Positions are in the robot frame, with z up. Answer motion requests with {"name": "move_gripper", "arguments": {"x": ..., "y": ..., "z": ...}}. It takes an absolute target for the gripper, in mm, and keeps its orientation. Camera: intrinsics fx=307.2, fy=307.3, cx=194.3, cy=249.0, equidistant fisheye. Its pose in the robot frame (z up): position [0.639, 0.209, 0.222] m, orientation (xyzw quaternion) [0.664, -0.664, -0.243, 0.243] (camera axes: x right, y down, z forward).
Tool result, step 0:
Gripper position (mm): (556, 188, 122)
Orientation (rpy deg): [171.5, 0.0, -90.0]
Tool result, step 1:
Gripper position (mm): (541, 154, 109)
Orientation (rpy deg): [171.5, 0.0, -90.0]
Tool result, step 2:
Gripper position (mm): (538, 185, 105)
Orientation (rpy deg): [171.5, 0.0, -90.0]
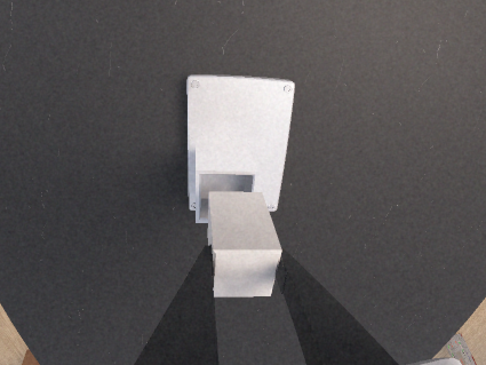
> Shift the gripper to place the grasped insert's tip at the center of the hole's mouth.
{"name": "move_gripper", "arguments": {"x": 540, "y": 189, "z": 91}}

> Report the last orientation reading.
[171.5, 0.0, -90.0]

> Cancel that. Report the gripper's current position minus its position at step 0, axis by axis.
(-18, -3, -17)

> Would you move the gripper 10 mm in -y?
{"name": "move_gripper", "arguments": {"x": 538, "y": 175, "z": 105}}
